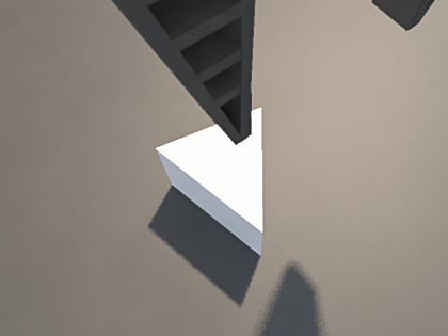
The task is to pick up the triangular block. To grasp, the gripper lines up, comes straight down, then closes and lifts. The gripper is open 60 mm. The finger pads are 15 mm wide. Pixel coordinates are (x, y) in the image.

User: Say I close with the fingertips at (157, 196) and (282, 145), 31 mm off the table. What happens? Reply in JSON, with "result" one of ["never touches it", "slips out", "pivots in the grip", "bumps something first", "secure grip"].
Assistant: {"result": "secure grip"}
